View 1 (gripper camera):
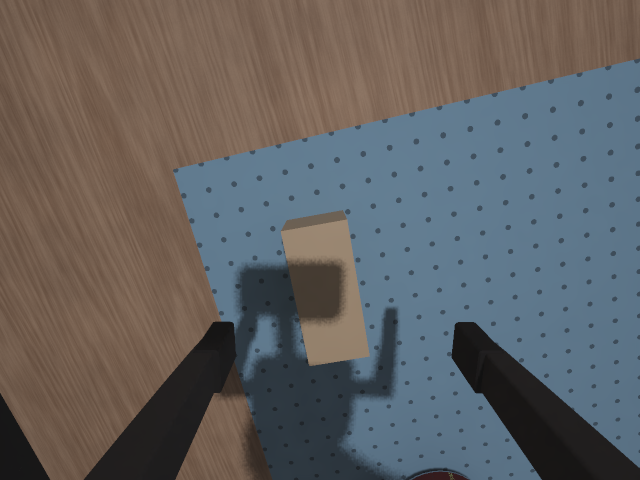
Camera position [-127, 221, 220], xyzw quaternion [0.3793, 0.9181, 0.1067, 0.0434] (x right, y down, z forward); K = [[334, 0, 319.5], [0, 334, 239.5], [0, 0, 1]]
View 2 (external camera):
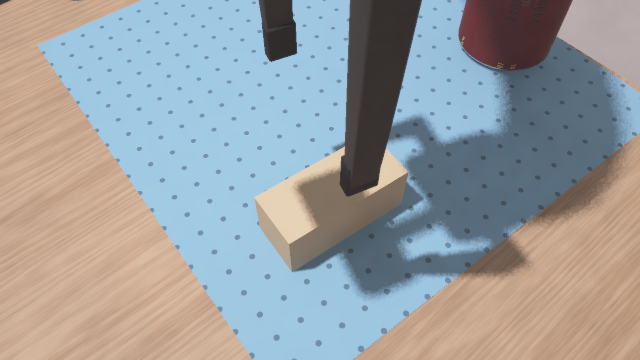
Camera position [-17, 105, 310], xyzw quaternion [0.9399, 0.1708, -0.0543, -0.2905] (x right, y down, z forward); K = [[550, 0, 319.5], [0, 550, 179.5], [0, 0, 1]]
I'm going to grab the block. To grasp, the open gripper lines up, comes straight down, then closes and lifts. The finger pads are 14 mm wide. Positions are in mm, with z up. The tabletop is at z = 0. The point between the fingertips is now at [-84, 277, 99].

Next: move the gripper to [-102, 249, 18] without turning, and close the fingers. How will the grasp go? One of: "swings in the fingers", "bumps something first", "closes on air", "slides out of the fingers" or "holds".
holds

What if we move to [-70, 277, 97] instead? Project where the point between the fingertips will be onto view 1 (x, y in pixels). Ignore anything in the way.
[318, 360]

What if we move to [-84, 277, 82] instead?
[341, 320]
